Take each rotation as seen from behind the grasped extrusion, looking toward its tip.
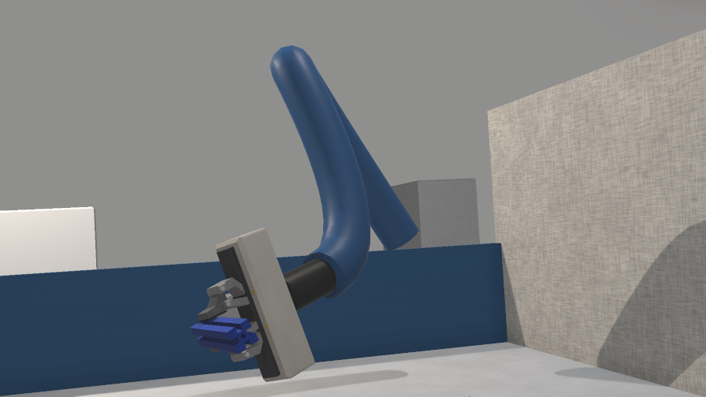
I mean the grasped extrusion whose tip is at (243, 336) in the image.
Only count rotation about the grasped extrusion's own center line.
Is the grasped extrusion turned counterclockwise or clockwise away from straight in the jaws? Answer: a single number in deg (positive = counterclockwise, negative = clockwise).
-10
